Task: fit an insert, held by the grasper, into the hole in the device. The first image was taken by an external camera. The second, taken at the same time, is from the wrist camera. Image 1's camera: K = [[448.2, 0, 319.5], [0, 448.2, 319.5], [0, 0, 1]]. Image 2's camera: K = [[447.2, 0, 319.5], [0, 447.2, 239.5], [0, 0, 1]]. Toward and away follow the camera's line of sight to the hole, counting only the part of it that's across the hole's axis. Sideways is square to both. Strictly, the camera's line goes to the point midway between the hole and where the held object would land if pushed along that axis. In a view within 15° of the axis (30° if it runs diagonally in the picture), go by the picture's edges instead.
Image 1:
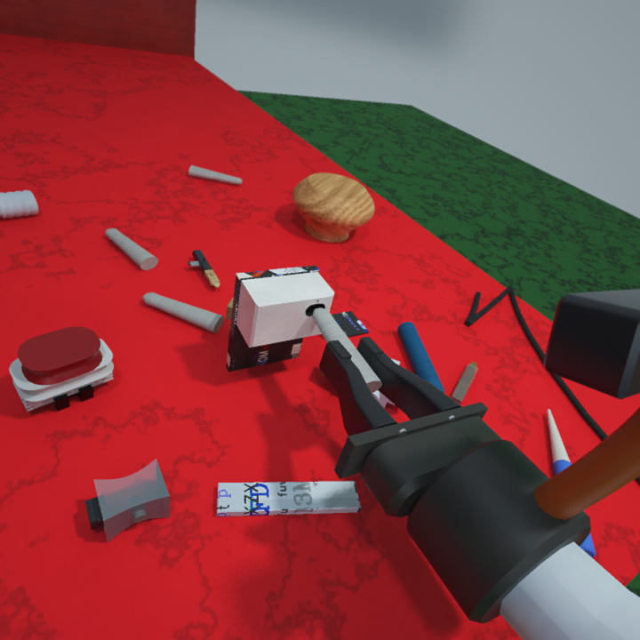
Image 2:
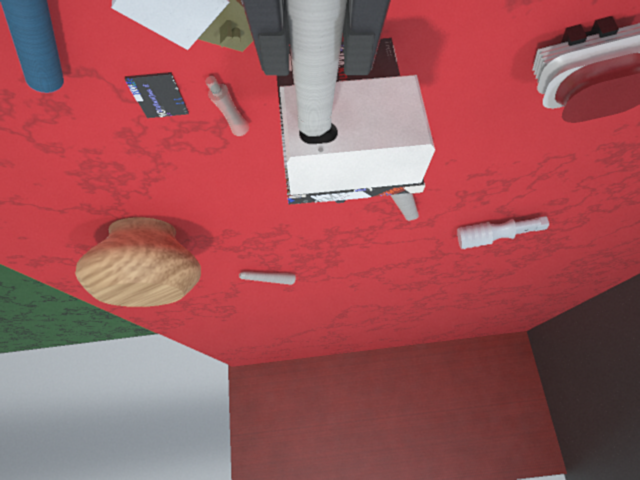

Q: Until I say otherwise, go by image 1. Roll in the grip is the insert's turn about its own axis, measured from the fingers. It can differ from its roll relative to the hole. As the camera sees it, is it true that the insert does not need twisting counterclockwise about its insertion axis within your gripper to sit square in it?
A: Yes
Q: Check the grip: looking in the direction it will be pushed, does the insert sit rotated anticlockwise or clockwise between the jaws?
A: It sits rotated anticlockwise between the jaws.
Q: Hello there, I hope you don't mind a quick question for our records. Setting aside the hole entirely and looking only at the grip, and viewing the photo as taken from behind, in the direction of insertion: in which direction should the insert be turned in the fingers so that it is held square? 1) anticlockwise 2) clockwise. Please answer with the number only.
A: 2
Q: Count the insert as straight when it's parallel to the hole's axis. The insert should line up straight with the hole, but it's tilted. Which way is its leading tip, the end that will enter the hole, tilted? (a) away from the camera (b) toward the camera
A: b
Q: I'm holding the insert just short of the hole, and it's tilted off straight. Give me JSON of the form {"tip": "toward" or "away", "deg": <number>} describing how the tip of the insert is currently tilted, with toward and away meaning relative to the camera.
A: {"tip": "toward", "deg": 2}
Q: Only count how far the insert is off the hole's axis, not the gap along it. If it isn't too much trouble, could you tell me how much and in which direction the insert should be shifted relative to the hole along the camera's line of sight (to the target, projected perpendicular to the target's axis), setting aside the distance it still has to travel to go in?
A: 1.0 mm toward the camera
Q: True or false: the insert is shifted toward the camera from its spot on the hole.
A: False
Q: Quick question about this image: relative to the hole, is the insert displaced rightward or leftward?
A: It's displaced rightward.
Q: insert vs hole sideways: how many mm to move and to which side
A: 1.2 mm, left
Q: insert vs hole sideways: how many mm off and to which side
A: 1.2 mm, right
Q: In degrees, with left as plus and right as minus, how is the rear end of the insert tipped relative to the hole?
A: +3°
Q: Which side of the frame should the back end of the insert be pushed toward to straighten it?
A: Right
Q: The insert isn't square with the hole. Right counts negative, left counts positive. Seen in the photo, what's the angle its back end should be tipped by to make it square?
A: -3°
